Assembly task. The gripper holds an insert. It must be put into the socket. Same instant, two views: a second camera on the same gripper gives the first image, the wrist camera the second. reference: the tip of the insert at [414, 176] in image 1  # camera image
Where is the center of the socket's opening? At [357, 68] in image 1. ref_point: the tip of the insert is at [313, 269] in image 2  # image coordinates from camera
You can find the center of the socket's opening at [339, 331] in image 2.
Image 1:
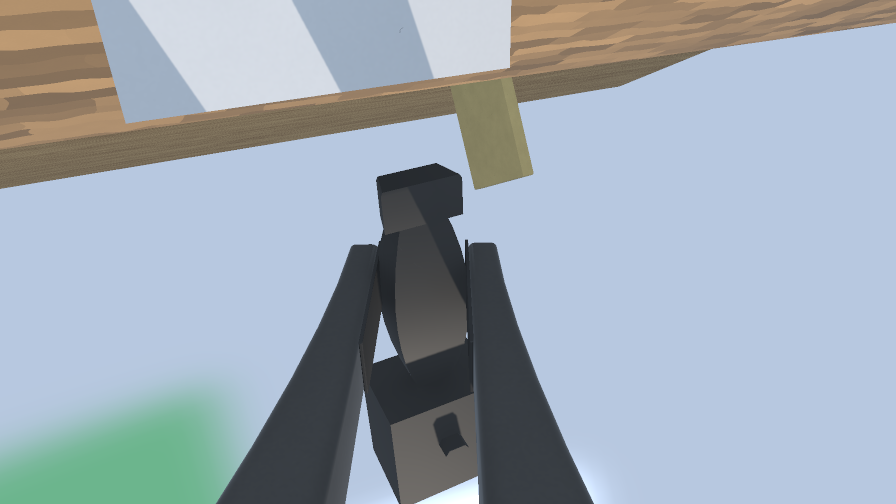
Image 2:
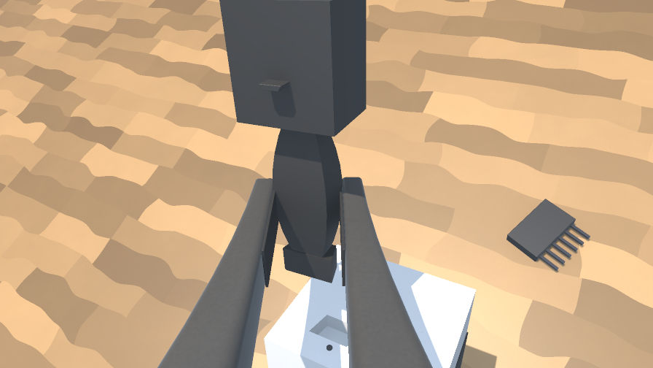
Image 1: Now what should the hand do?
Swing the insert's rear end 3 degrees toward the camera, pivoting on its leading end. Turn it 3 degrees clockwise, as seen from its rear end. Move the insert 8.6 mm left and 5.6 mm toward the camera. Then guide it straight in.
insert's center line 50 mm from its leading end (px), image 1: [429, 370]
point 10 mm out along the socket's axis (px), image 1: [363, 127]
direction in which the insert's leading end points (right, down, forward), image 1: [-0.04, -0.85, -0.53]
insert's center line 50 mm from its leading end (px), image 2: [303, 120]
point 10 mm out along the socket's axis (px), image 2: [339, 310]
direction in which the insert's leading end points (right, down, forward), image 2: [0.04, 0.88, 0.48]
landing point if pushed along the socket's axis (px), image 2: [316, 316]
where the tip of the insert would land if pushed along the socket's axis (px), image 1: [408, 59]
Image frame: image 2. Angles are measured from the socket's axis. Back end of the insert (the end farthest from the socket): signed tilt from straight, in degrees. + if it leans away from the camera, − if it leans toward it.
4°
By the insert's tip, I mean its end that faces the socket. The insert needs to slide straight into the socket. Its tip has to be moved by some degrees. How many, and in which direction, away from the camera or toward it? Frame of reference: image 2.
4 degrees, away from the camera.
